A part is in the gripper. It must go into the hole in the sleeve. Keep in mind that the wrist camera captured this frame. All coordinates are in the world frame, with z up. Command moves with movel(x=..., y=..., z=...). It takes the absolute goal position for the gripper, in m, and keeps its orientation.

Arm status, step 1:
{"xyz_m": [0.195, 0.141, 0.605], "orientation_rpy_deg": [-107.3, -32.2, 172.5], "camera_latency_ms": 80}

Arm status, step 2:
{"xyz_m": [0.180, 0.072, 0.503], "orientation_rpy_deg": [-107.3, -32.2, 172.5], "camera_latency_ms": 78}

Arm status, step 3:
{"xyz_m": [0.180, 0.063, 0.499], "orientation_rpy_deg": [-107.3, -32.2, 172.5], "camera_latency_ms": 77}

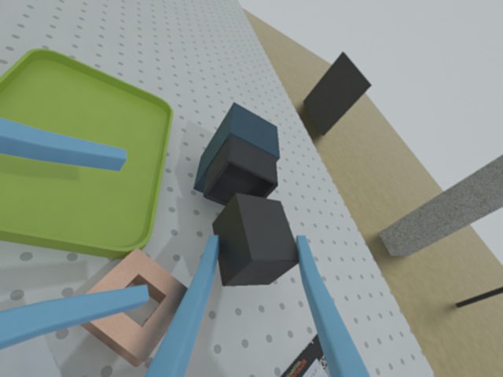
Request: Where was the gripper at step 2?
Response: [0.180, 0.072, 0.503]

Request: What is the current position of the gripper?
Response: [0.180, 0.063, 0.499]
